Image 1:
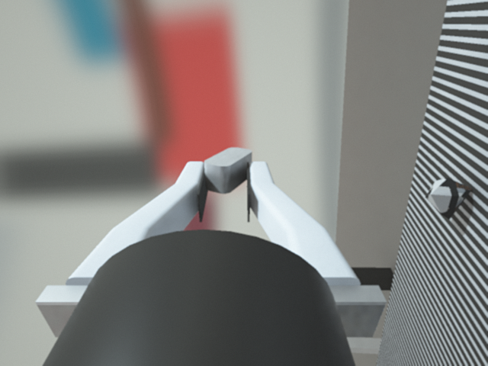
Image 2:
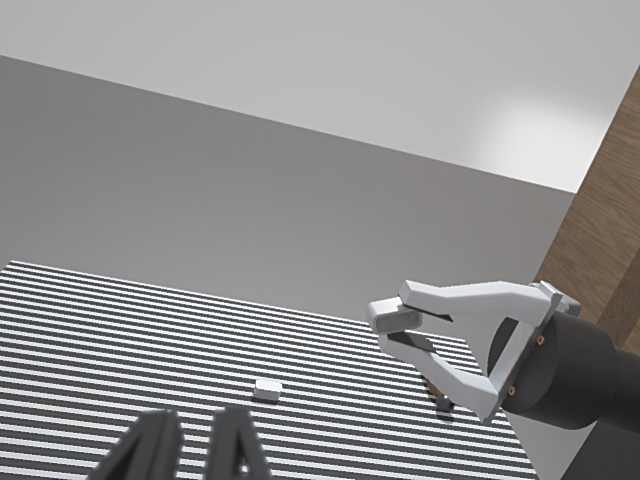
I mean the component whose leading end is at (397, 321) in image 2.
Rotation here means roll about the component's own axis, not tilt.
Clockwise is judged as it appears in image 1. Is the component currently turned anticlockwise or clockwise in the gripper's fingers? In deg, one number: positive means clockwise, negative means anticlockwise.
27

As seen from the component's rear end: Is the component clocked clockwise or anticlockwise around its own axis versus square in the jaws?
clockwise
